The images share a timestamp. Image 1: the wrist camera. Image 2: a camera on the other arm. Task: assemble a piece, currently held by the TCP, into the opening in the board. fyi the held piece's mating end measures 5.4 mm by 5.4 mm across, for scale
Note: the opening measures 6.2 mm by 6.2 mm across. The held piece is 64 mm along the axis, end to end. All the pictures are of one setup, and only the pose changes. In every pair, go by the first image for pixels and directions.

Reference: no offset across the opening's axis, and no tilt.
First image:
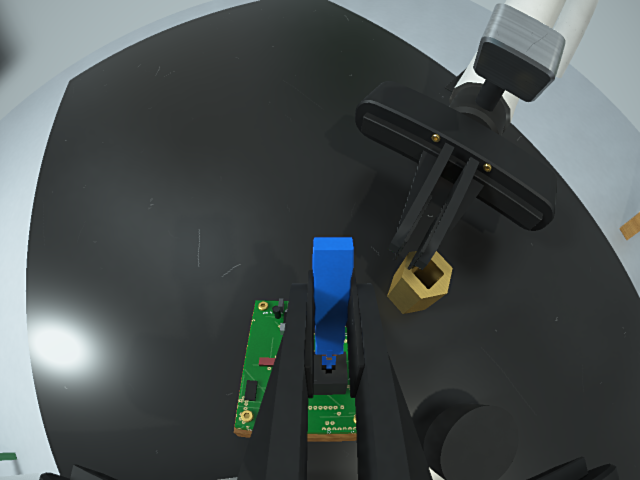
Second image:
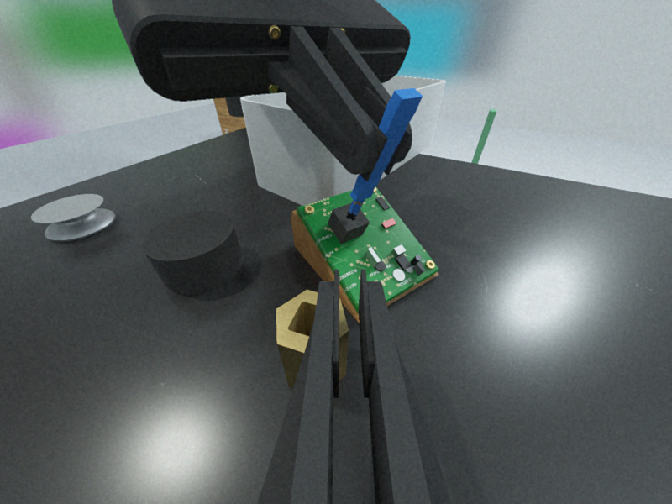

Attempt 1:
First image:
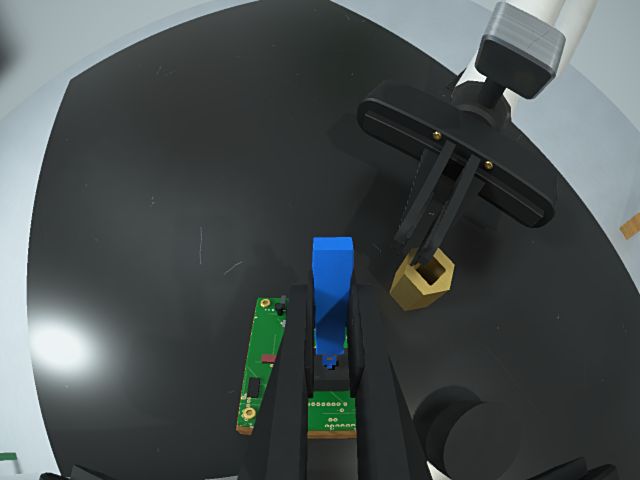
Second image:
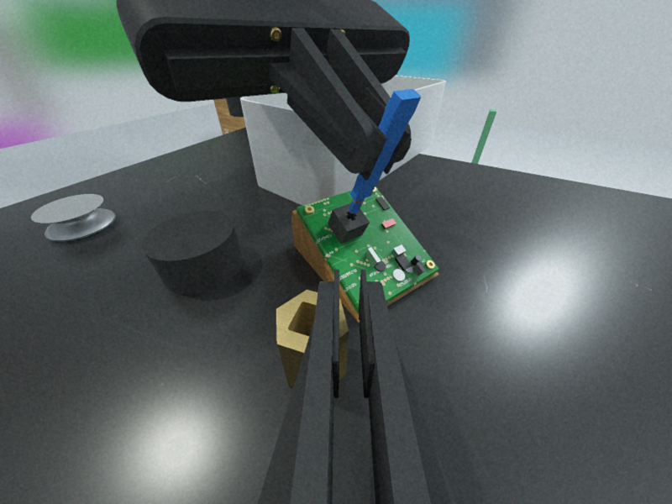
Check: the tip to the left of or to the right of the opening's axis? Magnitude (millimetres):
1.0 mm left

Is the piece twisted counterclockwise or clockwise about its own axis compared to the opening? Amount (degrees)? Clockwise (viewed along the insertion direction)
0 degrees

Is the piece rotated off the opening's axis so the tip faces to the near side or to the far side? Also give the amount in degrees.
0 degrees

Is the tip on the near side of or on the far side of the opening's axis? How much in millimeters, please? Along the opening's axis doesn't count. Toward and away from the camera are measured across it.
1.3 mm to the near side

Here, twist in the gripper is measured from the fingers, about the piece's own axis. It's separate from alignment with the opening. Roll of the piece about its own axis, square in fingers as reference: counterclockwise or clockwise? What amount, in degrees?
0 degrees
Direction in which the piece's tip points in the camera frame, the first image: [0.01, 0.77, 0.64]

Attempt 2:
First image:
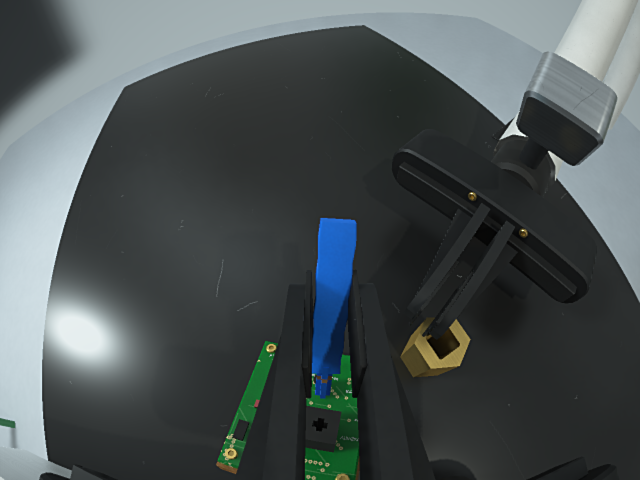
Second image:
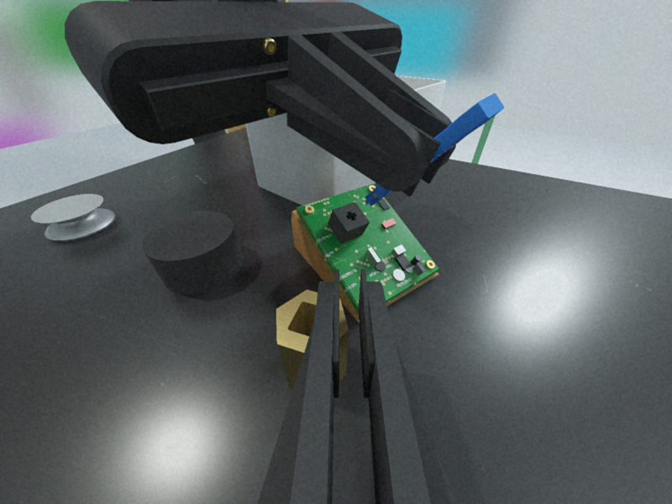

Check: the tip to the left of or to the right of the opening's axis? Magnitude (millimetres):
0.4 mm right

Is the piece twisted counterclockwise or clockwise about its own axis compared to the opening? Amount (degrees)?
11 degrees counterclockwise

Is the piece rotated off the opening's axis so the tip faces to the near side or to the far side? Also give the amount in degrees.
18 degrees to the near side

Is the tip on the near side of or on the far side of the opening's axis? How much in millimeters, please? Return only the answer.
5.7 mm to the far side

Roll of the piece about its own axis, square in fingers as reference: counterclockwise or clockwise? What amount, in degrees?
1 degree counterclockwise
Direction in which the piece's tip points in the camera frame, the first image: [-0.06, 0.96, 0.27]

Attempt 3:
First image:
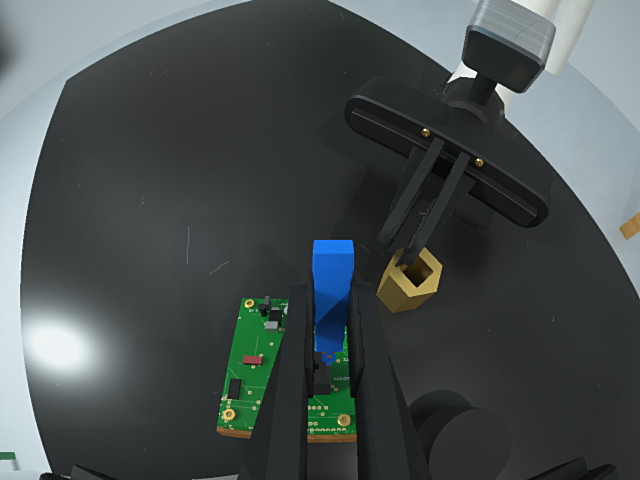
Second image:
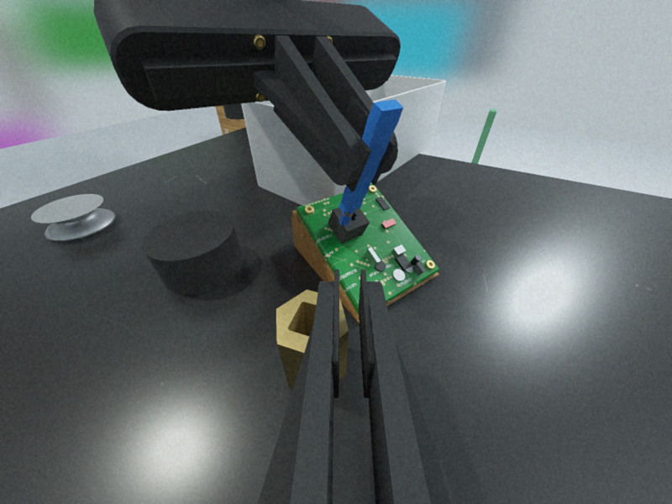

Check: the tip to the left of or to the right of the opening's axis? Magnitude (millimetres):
7.1 mm right

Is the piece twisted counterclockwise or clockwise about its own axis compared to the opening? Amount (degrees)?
0 degrees

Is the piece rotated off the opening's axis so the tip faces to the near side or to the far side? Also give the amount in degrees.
2 degrees to the far side

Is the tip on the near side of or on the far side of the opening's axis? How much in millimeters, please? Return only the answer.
2.5 mm to the far side

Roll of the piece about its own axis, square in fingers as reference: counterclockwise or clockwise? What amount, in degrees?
0 degrees
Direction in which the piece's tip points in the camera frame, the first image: [0.00, 0.75, 0.67]

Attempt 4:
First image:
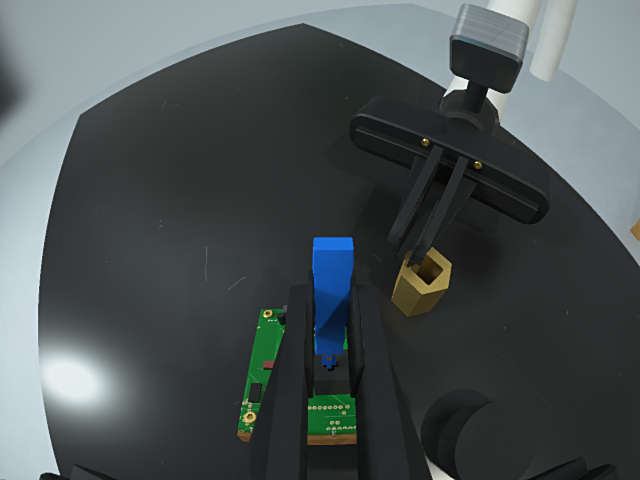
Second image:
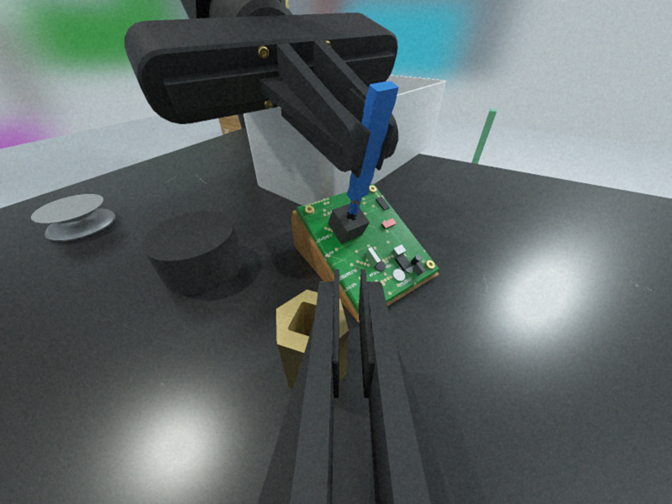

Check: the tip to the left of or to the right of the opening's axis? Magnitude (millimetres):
1.0 mm left

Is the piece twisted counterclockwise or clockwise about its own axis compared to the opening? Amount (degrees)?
0 degrees

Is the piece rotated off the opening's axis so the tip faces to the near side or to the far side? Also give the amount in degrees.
7 degrees to the far side

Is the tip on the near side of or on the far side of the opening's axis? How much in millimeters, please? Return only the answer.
0.8 mm to the near side

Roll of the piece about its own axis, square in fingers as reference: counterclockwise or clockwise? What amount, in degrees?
0 degrees
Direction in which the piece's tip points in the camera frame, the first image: [0.01, 0.77, 0.64]

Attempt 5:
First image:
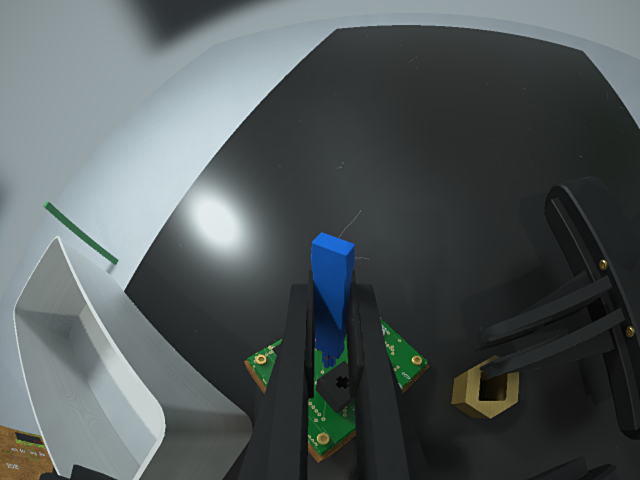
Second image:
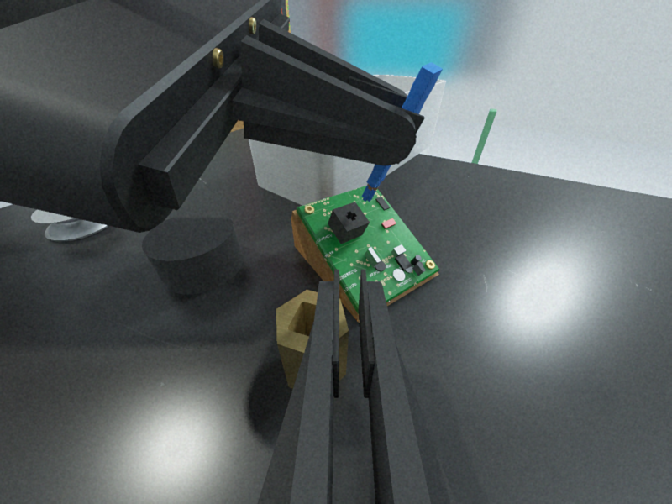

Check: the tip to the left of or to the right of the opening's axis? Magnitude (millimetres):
8.0 mm left

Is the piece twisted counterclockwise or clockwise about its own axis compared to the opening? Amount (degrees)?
21 degrees counterclockwise

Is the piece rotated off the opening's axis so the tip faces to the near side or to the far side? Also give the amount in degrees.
0 degrees

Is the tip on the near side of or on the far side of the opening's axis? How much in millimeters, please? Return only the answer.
3.0 mm to the far side

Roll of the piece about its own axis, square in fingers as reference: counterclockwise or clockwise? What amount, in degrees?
30 degrees clockwise
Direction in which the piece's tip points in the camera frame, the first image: [0.01, 0.77, 0.64]
